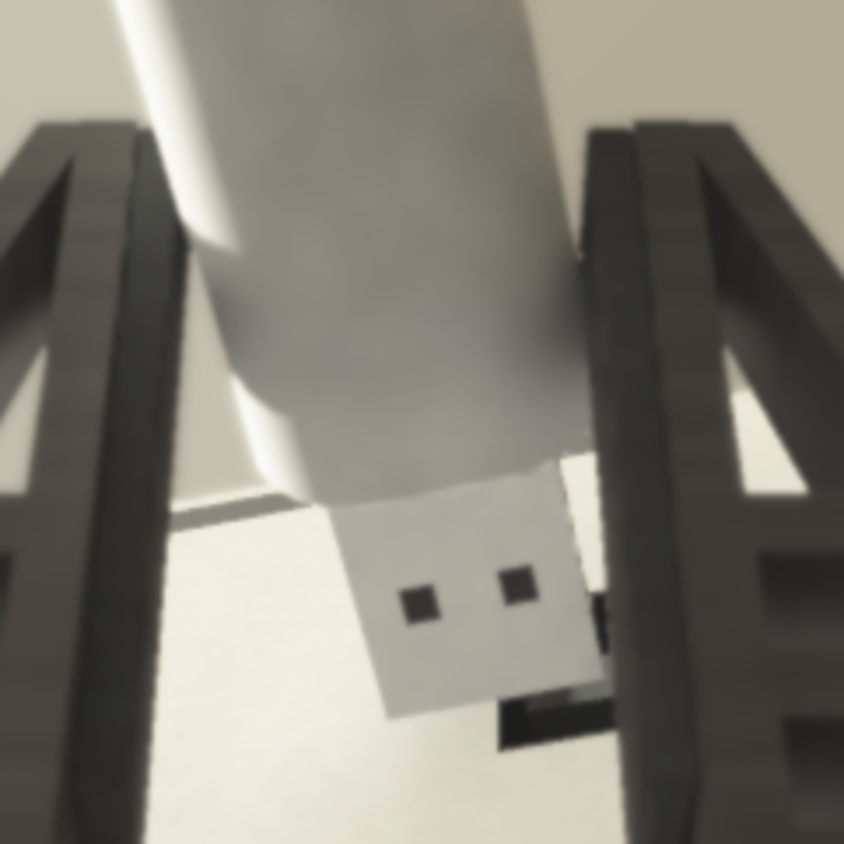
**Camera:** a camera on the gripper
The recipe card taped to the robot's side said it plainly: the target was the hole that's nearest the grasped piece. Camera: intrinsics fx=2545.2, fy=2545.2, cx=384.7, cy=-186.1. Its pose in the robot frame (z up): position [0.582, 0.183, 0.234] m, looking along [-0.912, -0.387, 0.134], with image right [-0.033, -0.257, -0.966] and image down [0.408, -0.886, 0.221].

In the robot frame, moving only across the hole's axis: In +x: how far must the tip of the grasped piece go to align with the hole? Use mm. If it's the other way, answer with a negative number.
0.0
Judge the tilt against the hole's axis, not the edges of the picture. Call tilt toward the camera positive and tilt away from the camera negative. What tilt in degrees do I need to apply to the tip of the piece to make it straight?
+7°
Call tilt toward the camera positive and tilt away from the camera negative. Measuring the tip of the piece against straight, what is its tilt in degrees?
-7°
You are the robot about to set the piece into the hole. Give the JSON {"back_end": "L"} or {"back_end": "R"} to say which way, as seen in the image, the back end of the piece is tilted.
{"back_end": "R"}
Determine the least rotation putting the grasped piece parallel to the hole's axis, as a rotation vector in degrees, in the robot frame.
[4, 0, 6]
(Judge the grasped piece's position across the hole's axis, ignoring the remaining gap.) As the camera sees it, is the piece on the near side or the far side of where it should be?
the far side
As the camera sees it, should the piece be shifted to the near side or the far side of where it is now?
the near side
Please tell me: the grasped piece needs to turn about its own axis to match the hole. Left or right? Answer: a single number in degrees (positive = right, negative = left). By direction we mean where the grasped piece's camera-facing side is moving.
-5
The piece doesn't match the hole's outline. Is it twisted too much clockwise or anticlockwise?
anticlockwise
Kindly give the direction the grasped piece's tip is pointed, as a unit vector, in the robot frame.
[-0.11, -0.99, 0.07]
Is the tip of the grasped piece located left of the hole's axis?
yes
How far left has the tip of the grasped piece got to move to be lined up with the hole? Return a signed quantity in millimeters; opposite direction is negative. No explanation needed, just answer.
-3.9
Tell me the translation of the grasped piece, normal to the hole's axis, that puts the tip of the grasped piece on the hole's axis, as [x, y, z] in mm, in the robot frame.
[0.0, 0.0, -3.9]
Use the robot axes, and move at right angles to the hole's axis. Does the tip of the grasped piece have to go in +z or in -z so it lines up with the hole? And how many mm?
3.9 mm -z
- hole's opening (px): [604, 659]
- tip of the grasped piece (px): [486, 627]
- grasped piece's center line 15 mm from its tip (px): [410, 327]
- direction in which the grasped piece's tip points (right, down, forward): [0.19, 0.85, 0.49]
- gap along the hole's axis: 2.5 mm
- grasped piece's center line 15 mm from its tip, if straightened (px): [383, 301]
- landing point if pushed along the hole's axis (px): [502, 678]
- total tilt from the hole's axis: 8°
